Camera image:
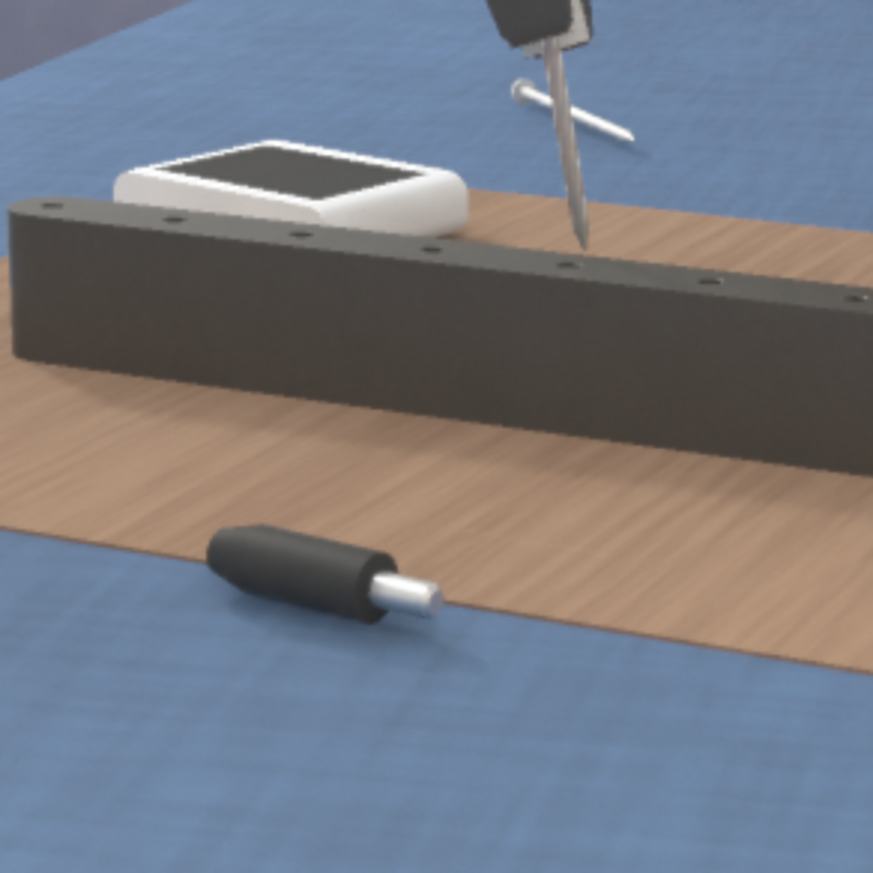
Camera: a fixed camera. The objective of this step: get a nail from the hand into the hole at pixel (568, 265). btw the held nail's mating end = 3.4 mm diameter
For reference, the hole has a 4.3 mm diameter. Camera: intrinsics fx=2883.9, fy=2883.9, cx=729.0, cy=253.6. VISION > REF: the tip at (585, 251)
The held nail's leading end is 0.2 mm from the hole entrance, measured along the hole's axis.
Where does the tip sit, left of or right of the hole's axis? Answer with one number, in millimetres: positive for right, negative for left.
+3.0

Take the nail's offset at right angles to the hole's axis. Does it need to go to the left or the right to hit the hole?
left

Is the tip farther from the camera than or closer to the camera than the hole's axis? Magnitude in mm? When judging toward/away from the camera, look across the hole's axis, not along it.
Unclear from this view: probably between 6.0 mm farther and 16.0 mm farther. A closer look or another angle would help.

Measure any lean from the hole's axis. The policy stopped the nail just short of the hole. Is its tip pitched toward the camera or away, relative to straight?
Its tip is pitched away from the camera.

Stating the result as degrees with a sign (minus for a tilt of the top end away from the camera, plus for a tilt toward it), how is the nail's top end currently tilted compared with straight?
+8°

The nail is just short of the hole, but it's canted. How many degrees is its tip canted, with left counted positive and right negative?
-9°

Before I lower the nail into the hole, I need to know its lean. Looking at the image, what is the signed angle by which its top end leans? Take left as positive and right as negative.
9°
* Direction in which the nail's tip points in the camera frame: [0.14, 0.92, 0.36]
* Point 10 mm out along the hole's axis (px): (569, 212)
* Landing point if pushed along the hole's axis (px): (585, 252)
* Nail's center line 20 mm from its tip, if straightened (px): (586, 146)
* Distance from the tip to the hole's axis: 10.7 mm
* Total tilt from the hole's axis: 12°
